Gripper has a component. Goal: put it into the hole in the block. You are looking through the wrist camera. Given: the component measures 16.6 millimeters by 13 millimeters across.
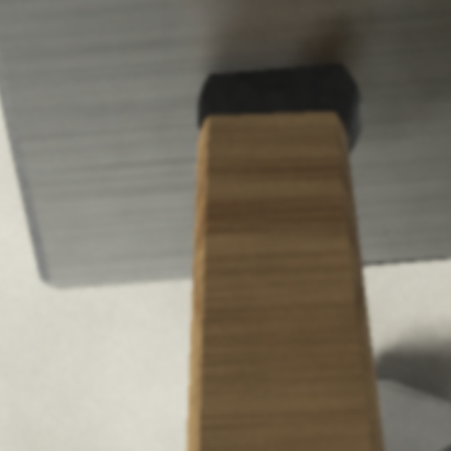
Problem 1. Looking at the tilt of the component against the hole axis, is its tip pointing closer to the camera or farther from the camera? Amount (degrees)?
0°

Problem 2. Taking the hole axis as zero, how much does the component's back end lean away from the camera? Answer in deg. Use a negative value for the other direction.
0

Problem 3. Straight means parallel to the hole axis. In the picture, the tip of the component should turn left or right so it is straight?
right

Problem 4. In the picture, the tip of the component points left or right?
left
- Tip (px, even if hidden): (272, 148)
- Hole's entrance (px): (280, 115)
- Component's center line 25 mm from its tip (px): (277, 272)
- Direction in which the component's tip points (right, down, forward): [-0.04, -0.59, 0.81]
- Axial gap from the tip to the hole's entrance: 7.0 mm
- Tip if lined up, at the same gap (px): (279, 145)
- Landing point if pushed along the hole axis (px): (273, 119)
